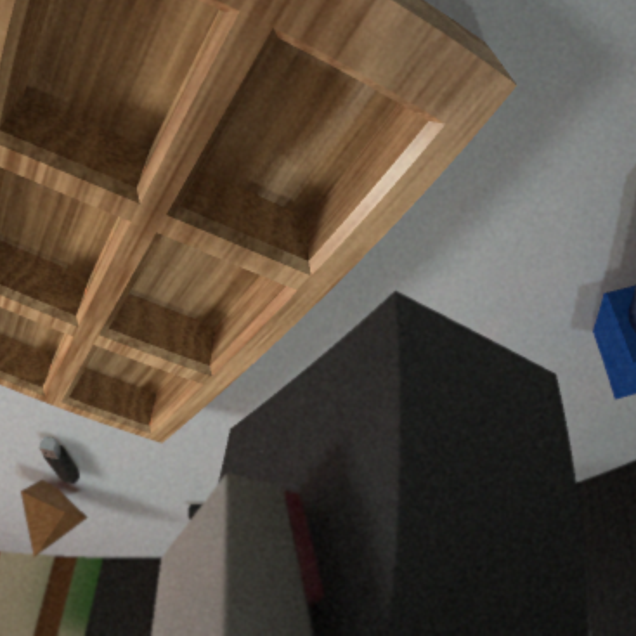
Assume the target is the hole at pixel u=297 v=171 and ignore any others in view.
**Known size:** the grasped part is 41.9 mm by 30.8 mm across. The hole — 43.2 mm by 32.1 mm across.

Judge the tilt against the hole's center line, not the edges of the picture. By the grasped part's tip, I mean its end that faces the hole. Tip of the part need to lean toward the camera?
Yes
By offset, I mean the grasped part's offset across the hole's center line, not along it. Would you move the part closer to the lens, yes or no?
Yes
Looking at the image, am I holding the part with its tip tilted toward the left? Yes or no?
No
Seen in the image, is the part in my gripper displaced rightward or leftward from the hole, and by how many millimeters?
Rightward, 12.5 mm
